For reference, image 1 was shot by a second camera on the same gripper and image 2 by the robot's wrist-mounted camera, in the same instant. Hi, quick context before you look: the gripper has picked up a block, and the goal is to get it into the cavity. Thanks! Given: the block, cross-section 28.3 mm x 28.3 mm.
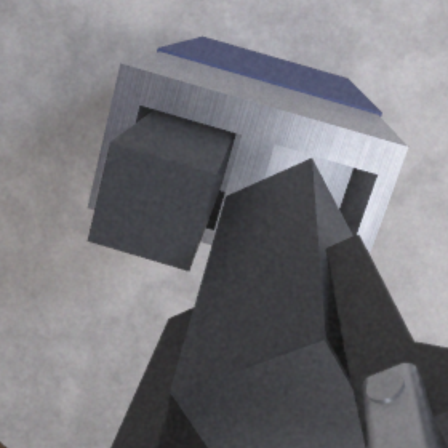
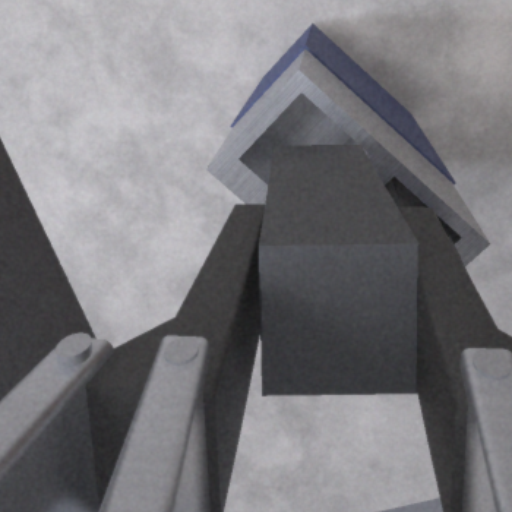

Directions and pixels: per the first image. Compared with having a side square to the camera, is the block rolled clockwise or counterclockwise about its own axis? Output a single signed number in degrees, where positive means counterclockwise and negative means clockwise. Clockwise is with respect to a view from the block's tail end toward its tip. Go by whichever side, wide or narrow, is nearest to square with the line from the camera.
28
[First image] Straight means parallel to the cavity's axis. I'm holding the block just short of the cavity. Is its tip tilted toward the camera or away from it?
Toward the camera.
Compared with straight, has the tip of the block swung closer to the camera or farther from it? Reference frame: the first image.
closer
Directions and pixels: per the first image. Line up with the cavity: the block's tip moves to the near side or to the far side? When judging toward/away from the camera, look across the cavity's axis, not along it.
Far side
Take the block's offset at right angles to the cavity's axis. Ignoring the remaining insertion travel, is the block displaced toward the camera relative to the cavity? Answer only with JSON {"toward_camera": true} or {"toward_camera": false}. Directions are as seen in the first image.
{"toward_camera": true}
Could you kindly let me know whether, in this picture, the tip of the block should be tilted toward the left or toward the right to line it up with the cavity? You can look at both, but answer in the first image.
The tip should be tilted toward the left.
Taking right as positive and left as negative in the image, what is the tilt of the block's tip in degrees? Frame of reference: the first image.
2°
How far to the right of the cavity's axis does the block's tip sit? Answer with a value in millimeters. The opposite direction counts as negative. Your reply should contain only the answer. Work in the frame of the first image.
-7
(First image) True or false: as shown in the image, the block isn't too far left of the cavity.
False
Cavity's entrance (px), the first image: (310, 208)
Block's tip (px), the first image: (289, 216)
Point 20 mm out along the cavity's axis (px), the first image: (313, 232)
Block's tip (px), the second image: (317, 186)
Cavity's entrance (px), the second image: (304, 157)
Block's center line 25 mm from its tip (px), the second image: (322, 215)
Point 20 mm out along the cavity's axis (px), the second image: (301, 179)
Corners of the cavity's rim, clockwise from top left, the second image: (301, 92), (371, 156), (307, 219), (238, 159)
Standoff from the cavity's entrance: 13 mm
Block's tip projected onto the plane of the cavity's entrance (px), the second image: (318, 171)
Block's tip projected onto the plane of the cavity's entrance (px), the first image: (289, 200)
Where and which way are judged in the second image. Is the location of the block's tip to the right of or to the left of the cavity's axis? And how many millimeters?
5 mm right
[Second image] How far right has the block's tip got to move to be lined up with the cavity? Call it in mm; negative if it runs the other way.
-5
